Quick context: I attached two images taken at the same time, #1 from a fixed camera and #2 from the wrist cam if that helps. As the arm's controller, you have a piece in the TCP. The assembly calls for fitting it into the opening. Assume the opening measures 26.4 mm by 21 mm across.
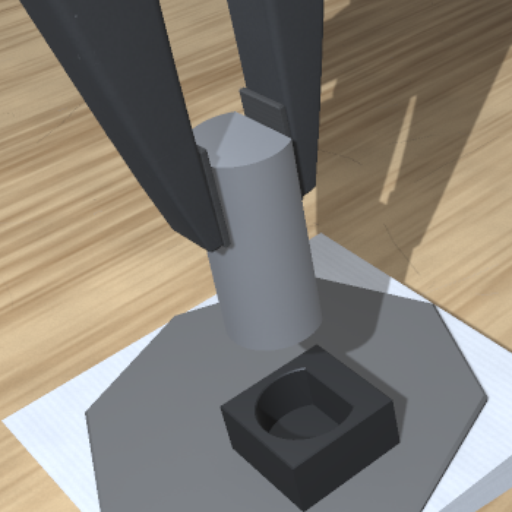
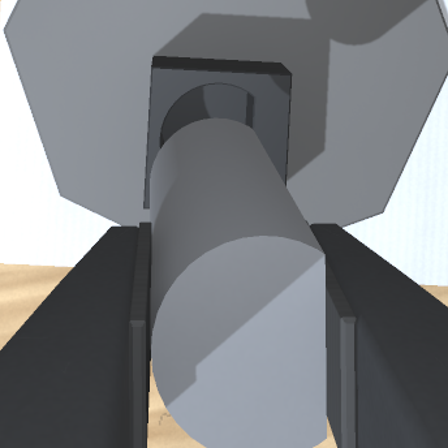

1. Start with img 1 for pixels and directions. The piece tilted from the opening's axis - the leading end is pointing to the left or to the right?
left
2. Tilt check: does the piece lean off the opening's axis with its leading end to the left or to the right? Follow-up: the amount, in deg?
2° left
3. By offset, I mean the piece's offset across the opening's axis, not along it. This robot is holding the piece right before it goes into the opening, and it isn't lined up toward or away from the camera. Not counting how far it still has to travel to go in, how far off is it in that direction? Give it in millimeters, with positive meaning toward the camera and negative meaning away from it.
+0.8 mm
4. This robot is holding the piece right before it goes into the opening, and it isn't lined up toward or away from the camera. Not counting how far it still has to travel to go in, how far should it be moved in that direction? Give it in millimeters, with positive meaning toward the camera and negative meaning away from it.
-0.8 mm
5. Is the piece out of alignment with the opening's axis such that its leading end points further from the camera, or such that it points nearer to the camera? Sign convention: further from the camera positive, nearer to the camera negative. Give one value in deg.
-1
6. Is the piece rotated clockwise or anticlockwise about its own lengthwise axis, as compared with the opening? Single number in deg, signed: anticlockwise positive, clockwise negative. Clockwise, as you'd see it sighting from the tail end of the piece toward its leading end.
4
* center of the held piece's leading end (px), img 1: (274, 317)
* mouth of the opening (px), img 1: (305, 402)
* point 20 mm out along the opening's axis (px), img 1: (291, 345)
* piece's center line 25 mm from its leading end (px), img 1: (257, 235)
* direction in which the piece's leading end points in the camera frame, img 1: [0.09, 0.81, 0.58]
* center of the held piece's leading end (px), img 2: (216, 184)
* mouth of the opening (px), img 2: (218, 141)
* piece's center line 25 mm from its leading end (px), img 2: (232, 243)
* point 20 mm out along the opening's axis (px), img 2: (225, 169)
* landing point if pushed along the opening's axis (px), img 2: (206, 139)
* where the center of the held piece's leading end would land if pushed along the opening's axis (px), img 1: (296, 406)
